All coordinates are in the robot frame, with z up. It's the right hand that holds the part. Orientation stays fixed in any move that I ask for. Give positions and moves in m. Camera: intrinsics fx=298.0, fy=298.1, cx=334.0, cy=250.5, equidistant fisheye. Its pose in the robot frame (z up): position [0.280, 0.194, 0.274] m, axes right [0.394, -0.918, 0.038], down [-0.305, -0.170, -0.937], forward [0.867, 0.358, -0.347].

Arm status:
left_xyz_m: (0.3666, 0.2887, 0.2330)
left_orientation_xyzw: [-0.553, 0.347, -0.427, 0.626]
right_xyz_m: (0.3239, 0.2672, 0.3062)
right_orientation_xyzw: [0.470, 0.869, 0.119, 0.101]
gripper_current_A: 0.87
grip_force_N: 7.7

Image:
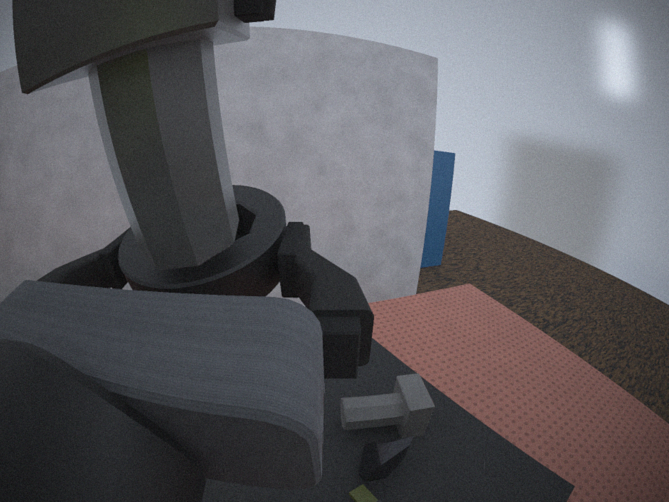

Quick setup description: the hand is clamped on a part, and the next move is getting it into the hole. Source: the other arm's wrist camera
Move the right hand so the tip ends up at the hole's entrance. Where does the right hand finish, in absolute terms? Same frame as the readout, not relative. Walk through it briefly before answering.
Now at (0.3239, 0.2672, 0.3062)
Move by (0.0180, 0.0077, 0.0001)
x: 0.3239 + 0.0180 = 0.3419
y: 0.2672 + 0.0077 = 0.2749
z: 0.3062 + 0.0001 = 0.3063
Answer: (0.3419, 0.2749, 0.3063)

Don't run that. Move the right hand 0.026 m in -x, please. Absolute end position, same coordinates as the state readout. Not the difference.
(0.2979, 0.2672, 0.3062)
